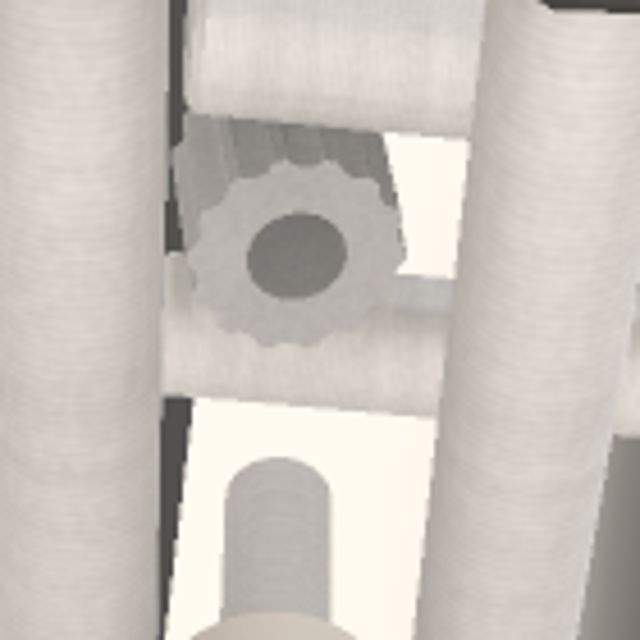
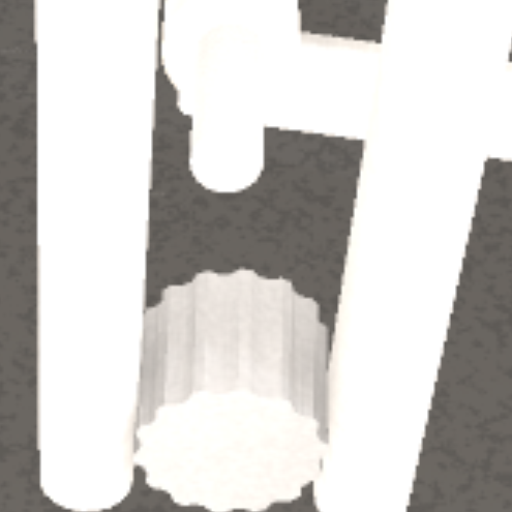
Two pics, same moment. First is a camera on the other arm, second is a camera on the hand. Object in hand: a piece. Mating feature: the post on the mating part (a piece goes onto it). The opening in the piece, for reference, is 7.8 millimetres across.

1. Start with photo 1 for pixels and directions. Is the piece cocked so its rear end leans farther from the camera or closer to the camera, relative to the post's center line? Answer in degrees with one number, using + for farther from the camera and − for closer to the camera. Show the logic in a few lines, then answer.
Leading end at (296, 257)
10 mm back along its center line: (282, 182)
If it were straight, that would be at (298, 184)
The difference has a component of 2.5 px closer to the camera
At about 11.21 px/mm, that's 2.5 / 11.21 = 0.2 mm
Its rear end leans asin(0.2 / 10) = 1° that way, so its leading end points farther from the camera
=> -1
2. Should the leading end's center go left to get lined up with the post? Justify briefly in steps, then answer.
Leading end at (296, 257), post at (278, 500)
Gap along the axis ≈ 28.4 mm
Pushed straight on, it lands at (293, 489)
Its miss has a component of 14.7 px right
Scale that way ≈ 14.22 px/mm
Offset = 14.7 / 14.22 = 1.0 mm
=> yes
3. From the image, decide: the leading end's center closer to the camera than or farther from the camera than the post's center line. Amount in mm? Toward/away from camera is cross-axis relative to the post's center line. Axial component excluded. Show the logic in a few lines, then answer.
Photo 1: leading end at (296, 257), post at (278, 500)
Photo 2: leading end at (233, 336), post at (226, 161)
Let g be the gap along the axis, d the offset away from photo 1's camera, and s the offset to the right in photo 1
s ≈ 1.0 mm
In photo 1 it looks 18.4 mm out along the axis: 0.62 g - 0.78 d = 18.4
In photo 2 it looks 1.1 mm across the axis (right is positive): -0.99 d + 0.17 s = 1.1
Solving: g = 28.5 mm, d = -0.9 mm
=> closer, 0.9 mm
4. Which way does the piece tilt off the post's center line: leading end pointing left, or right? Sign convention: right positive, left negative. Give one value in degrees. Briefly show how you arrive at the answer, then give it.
Leading end at (296, 257)
10 mm back along its center line: (282, 182)
If it were straight, that would be at (298, 184)
The difference has a component of 15.4 px left
At about 12.61 px/mm, that's 15.4 / 12.61 = 1.2 mm
Its rear end leans asin(1.2 / 10) = 7° that way, so its leading end points right
=> 7
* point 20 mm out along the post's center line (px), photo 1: (281, 331)
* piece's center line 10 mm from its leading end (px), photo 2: (231, 420)
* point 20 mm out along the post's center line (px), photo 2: (222, 285)
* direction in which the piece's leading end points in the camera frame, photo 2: [0.06, -0.83, 0.55]
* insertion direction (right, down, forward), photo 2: [0.06, -0.76, 0.65]
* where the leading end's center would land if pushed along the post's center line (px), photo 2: (237, 154)
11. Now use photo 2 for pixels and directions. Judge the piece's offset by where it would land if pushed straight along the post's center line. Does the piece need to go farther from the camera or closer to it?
Farther from the camera, by 0.9 mm.
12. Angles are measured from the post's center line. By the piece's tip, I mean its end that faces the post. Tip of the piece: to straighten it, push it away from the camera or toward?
Away
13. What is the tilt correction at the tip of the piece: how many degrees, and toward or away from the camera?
7° away from the camera
